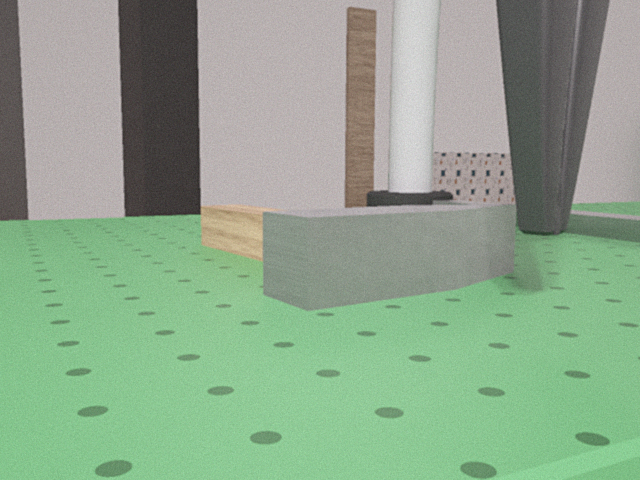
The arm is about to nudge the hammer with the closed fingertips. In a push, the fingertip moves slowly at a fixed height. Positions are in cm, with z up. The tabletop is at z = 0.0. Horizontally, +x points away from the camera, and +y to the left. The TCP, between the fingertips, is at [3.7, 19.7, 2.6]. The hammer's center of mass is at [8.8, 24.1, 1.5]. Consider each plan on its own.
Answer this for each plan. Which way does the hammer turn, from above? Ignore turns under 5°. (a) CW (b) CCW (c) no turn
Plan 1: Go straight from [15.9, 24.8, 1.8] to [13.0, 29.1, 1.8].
b
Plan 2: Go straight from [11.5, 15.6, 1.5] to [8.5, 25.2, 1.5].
b
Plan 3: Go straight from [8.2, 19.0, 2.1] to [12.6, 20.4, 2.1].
b
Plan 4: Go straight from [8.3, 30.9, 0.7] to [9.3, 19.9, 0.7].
a
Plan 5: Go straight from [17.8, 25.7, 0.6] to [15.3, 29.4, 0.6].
b
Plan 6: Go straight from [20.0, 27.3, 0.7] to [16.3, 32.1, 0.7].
b
